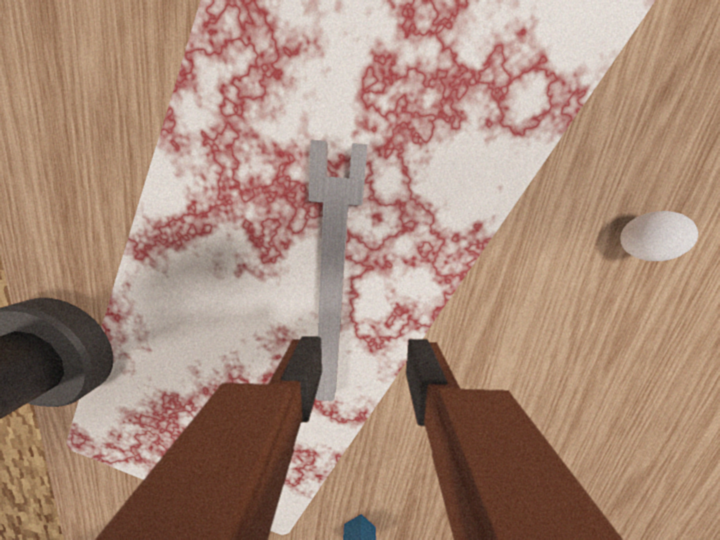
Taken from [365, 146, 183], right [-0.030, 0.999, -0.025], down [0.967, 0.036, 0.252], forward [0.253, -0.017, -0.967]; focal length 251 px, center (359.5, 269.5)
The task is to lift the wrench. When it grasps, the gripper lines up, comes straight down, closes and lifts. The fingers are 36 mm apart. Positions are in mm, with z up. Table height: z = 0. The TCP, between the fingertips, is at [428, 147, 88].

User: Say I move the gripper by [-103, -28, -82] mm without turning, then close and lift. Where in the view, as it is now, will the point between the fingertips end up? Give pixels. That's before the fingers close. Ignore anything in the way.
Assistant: [327, 138]

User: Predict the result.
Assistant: A finger hits the wrench on the way in.
